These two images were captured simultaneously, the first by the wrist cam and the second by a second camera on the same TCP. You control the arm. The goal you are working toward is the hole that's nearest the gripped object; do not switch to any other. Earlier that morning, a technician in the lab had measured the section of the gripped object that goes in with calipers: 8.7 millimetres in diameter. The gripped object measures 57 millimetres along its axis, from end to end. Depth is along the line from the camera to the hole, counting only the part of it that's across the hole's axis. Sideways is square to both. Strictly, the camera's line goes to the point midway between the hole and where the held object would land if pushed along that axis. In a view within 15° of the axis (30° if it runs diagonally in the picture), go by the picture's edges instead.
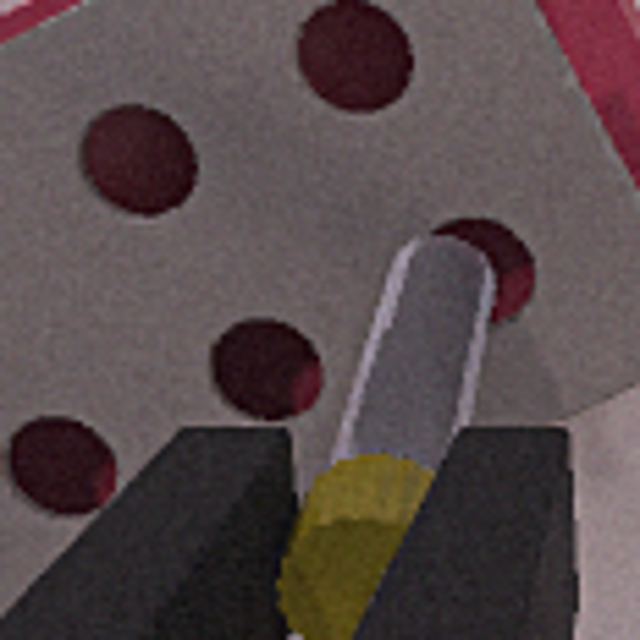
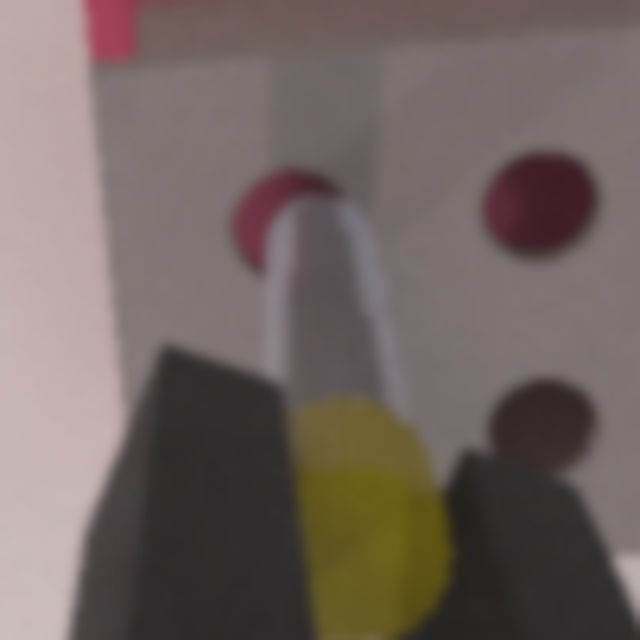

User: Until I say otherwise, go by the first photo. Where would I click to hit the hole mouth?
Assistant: (475, 274)
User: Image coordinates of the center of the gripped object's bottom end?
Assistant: (442, 280)
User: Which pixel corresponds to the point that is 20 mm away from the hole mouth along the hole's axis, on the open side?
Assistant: (431, 350)
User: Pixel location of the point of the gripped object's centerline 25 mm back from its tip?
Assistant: (412, 397)
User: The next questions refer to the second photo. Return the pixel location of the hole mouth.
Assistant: (291, 226)
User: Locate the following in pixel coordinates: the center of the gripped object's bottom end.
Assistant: (321, 243)
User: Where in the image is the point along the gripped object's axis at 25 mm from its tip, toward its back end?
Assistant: (330, 351)
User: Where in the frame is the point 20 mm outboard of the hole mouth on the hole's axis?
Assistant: (310, 331)
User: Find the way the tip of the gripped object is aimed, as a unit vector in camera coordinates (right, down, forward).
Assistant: [0.06, -0.32, 0.95]
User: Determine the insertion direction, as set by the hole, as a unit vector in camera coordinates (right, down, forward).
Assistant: [0.00, -0.41, 0.91]
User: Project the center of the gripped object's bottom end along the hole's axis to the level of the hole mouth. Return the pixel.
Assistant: (319, 236)
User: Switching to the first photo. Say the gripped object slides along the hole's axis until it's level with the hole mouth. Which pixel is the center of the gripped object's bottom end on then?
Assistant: (446, 274)
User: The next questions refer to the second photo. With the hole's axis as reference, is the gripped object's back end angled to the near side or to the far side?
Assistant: near side
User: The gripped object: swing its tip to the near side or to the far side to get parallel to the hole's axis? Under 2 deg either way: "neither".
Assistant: near side
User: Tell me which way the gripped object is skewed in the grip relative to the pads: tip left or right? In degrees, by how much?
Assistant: 5 deg right
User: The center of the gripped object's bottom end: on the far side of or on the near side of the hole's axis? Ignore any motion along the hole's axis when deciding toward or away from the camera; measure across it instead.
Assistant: far side
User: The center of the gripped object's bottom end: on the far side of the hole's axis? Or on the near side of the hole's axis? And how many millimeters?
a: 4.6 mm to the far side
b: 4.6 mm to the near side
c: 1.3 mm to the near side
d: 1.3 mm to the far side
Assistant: d
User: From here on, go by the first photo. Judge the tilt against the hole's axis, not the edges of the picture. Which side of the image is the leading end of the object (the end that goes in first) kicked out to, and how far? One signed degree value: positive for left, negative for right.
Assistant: 6°
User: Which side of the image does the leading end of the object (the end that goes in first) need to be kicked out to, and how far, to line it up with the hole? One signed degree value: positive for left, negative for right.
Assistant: -6°
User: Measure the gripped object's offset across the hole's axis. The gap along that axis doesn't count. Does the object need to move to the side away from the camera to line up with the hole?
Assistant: No
